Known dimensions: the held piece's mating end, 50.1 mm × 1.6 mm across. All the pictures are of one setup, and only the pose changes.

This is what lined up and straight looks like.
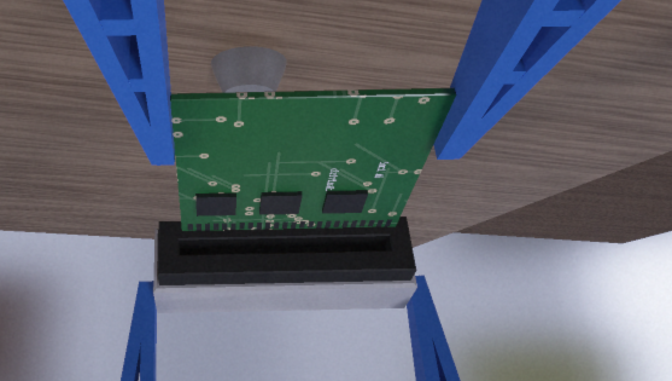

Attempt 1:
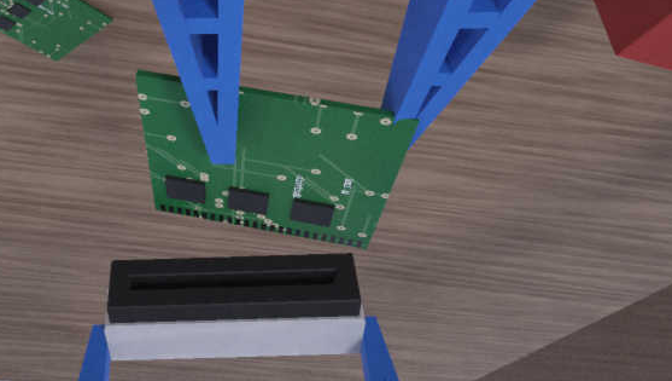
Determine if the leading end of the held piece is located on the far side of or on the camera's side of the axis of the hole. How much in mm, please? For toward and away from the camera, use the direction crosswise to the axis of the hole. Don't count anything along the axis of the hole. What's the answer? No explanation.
Far side, 1.2 mm

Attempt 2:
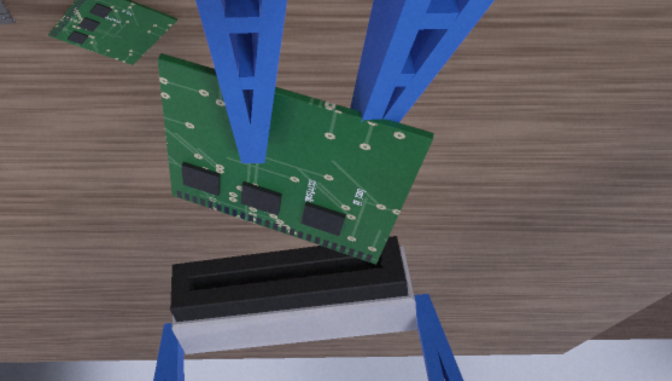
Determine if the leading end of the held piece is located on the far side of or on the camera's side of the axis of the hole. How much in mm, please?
Camera's side, 6.1 mm

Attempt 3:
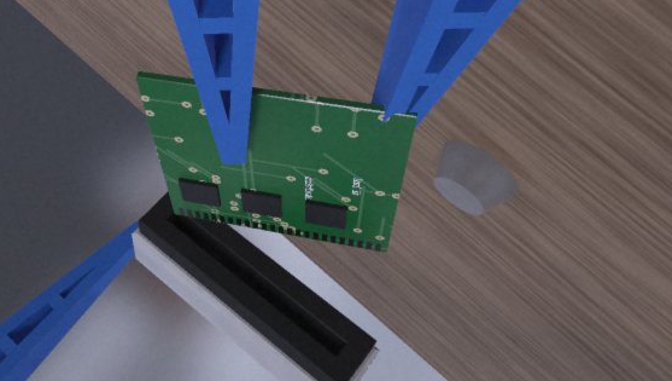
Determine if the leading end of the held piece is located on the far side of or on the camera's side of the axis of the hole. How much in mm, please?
Far side, 7.6 mm
